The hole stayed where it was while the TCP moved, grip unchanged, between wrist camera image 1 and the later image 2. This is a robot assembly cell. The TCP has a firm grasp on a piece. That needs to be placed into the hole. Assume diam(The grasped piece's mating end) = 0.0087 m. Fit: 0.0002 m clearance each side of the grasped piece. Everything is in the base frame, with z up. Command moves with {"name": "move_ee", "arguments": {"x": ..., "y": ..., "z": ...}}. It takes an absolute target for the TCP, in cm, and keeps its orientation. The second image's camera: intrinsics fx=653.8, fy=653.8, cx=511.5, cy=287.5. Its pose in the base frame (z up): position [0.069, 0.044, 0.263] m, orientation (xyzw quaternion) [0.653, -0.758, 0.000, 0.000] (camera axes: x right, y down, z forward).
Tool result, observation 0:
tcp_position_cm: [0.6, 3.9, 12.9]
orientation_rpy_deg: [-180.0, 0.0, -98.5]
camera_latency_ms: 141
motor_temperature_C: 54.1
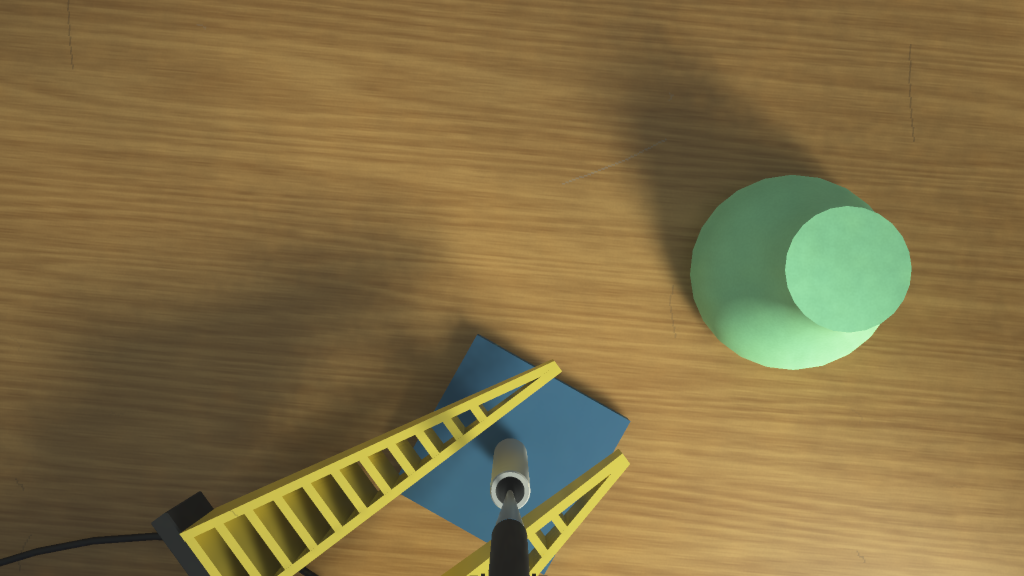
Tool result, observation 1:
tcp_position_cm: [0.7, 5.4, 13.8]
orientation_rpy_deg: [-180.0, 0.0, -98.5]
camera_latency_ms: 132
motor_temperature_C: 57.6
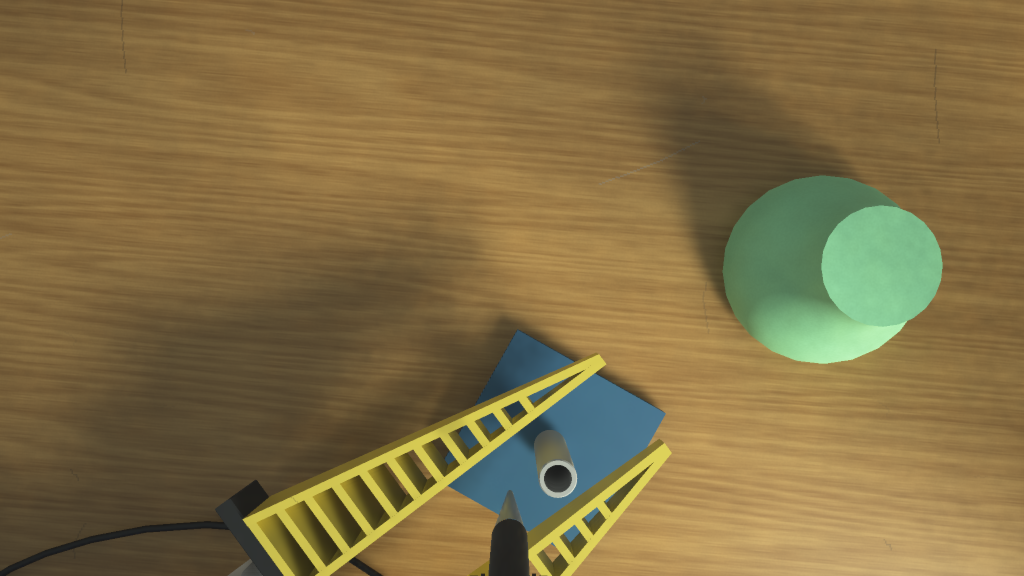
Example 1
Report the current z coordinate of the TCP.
13.8 cm

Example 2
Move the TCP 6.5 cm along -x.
{"name": "move_ee", "arguments": {"x": -5.8, "y": 5.4, "z": 13.8}}

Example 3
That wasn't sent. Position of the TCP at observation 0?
[0.6, 3.9, 12.9]

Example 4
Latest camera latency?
132 ms
